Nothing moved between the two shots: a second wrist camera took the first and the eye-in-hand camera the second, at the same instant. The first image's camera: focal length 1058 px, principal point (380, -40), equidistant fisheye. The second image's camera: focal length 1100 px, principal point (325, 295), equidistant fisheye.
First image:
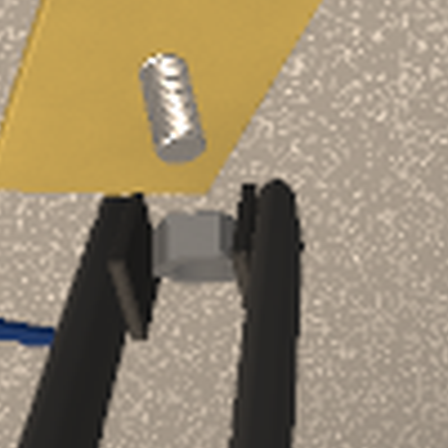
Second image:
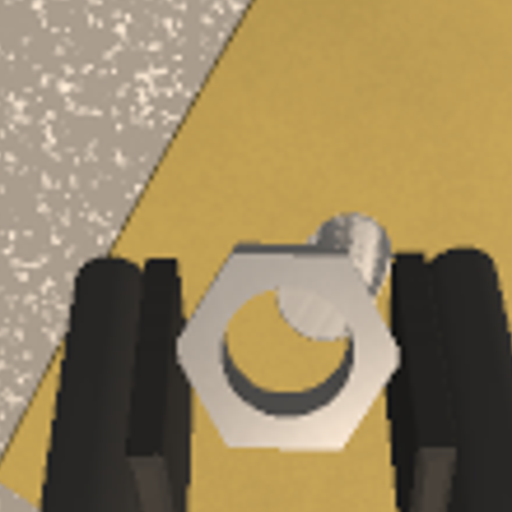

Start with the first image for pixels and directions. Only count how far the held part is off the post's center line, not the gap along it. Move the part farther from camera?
No

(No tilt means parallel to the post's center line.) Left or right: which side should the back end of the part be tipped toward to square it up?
Right

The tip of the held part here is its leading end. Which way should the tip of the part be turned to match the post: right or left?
Left
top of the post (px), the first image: (181, 150)
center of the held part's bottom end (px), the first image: (200, 226)
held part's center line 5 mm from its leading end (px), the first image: (201, 258)
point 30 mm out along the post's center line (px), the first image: (226, 330)
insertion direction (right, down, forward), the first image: [-0.30, -0.71, 0.63]
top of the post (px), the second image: (321, 297)
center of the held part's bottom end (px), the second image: (287, 334)
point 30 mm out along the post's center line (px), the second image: (221, 441)
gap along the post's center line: 1.28 cm
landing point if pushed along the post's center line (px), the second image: (321, 286)
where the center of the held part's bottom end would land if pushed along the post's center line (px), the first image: (182, 153)

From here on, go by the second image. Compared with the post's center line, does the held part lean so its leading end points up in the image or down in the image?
down
